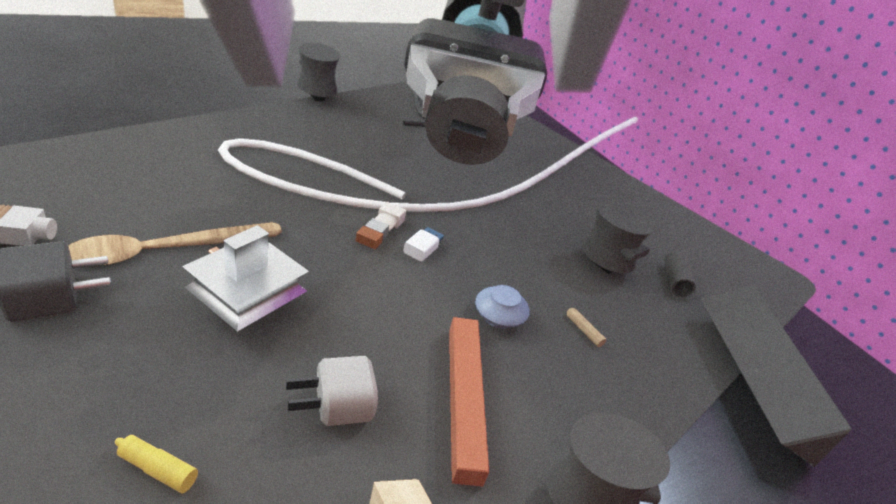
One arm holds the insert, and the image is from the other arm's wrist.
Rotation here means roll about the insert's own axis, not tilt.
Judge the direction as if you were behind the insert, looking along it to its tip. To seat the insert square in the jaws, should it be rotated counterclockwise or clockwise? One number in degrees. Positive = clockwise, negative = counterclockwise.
6
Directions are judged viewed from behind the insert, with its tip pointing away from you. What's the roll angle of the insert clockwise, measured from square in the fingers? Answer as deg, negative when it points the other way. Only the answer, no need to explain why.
-6
